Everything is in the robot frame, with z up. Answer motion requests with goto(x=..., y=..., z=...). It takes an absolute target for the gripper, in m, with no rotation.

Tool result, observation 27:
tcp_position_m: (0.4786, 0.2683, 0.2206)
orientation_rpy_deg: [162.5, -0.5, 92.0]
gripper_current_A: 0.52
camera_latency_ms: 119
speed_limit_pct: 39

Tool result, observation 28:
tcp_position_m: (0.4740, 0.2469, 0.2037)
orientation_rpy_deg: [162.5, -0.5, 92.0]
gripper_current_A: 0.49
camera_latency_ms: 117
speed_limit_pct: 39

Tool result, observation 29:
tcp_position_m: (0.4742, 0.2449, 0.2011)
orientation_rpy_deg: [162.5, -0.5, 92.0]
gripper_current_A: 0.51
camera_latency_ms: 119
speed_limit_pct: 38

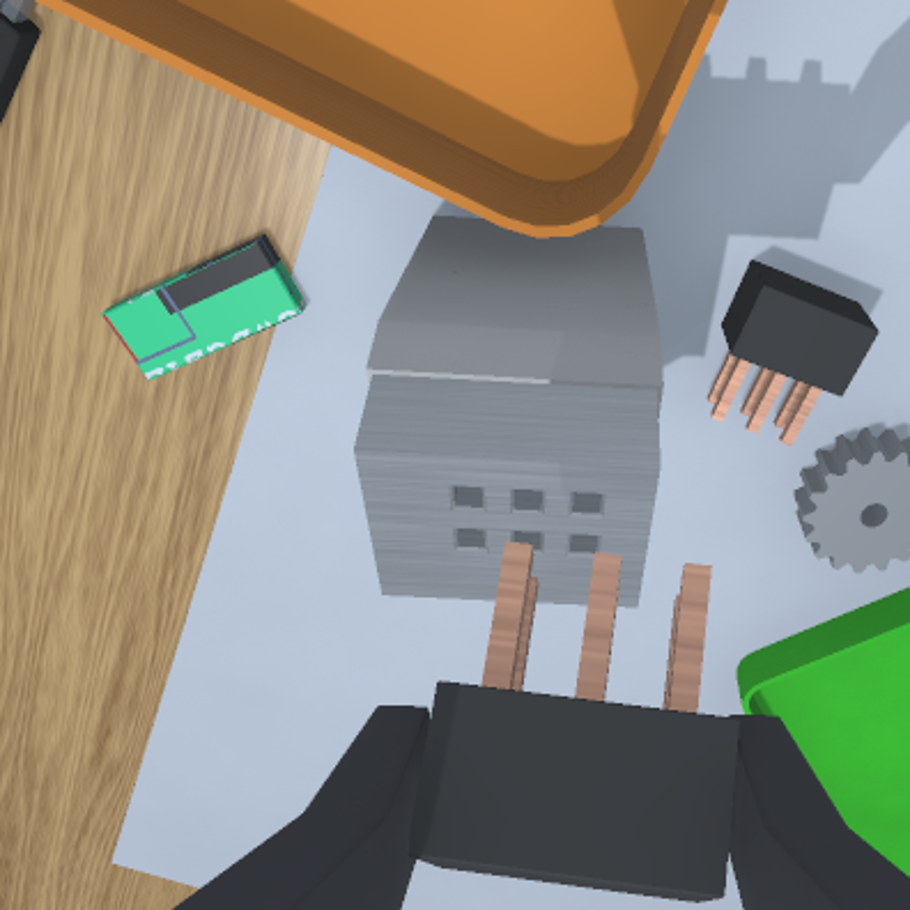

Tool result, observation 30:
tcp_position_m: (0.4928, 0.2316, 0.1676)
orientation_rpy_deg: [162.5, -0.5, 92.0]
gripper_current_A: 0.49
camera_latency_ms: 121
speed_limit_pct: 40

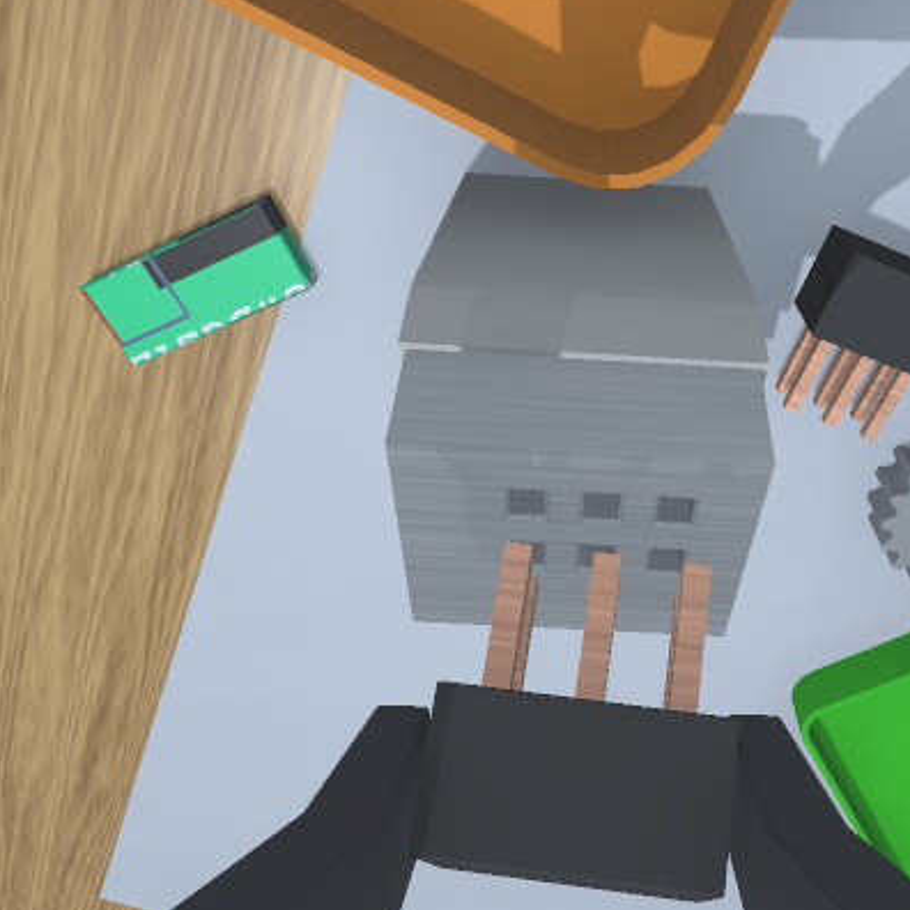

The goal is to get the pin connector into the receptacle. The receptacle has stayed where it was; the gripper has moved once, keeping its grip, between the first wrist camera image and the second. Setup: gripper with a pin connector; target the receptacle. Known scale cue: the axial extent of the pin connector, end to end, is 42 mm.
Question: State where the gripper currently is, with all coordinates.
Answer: (0.4928, 0.2316, 0.1676)
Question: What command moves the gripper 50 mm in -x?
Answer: goto(x=0.4428, y=0.2316, z=0.1676)
